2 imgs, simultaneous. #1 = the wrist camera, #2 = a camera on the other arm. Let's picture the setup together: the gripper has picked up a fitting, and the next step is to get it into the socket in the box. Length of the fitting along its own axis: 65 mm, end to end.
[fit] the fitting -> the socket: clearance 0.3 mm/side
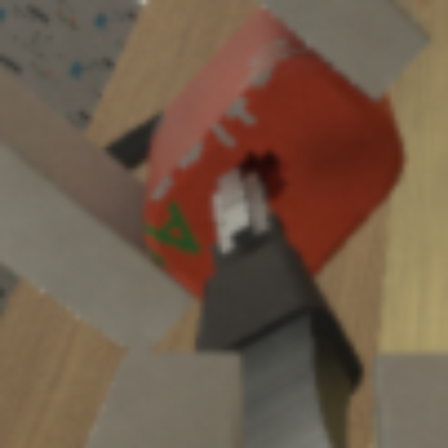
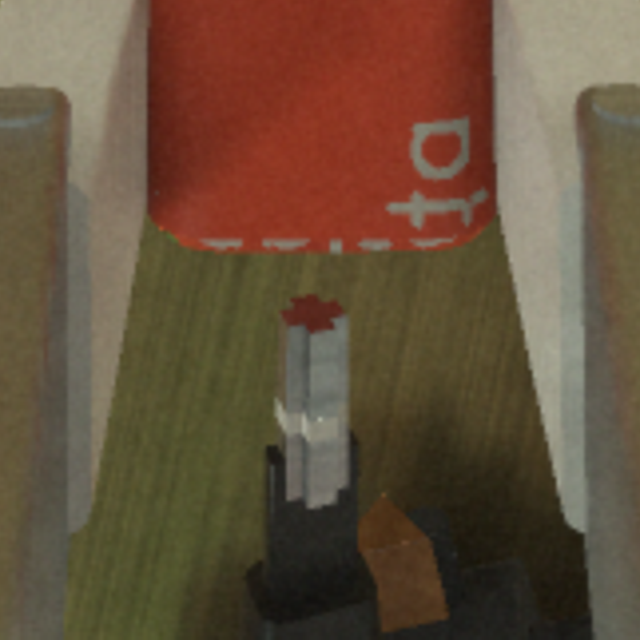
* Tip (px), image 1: (239, 192)
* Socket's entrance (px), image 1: (261, 176)
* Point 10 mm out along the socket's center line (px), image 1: (264, 208)
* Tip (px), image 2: (312, 313)
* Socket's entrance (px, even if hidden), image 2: (328, 218)
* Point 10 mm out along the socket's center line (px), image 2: (329, 347)
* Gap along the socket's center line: 6.3 mm
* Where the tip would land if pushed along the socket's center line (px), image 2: (312, 230)
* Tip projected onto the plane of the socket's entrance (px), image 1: (238, 172)
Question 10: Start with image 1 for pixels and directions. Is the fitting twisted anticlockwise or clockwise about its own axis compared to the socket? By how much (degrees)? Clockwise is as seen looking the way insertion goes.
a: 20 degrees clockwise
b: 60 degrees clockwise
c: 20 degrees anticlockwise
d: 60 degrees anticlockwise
a
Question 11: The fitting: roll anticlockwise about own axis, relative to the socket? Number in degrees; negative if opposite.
-20
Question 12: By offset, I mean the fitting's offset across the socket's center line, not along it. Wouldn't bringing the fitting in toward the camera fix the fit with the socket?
No
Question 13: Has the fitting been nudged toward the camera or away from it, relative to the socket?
Toward it
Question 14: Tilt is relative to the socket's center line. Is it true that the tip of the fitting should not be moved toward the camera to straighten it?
Yes
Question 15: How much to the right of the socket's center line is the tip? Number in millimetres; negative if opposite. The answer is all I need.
-2.6
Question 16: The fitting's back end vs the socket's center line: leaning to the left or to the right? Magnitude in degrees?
4 degrees right
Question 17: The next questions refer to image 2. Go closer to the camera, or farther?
Farther.
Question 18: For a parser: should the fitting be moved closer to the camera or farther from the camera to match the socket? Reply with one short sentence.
It should be moved farther from the camera.
